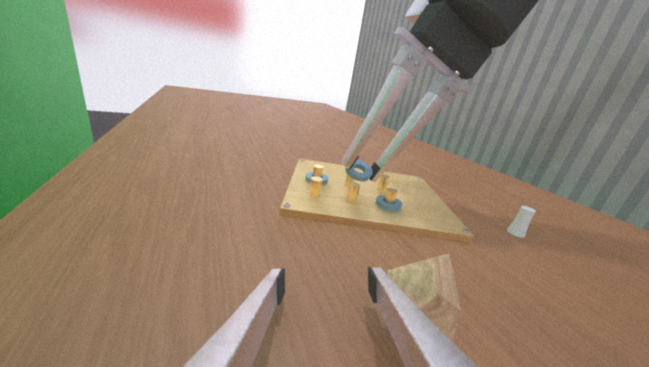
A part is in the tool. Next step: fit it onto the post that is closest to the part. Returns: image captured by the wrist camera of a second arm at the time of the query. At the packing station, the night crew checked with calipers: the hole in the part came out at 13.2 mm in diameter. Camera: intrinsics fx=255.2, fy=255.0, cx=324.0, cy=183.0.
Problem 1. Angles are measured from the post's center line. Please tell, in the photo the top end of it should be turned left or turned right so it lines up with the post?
left
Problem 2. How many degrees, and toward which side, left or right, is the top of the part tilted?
9.6 degrees, right
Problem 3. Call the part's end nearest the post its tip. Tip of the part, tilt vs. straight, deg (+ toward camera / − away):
-18.0°
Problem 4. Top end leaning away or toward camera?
toward
